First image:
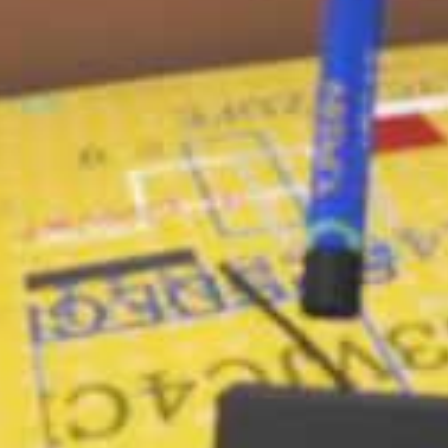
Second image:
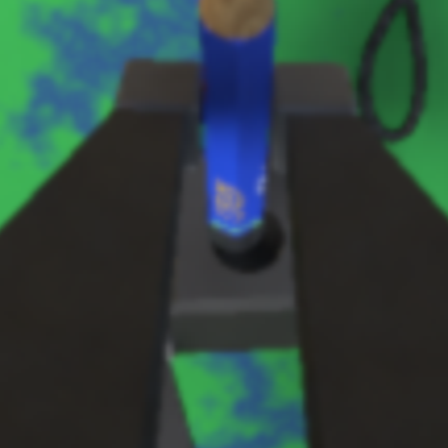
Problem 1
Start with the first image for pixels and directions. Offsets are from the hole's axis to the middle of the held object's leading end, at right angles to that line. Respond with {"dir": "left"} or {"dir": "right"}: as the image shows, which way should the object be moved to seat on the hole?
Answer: {"dir": "right"}

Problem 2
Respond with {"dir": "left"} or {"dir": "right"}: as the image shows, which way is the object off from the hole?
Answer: {"dir": "left"}
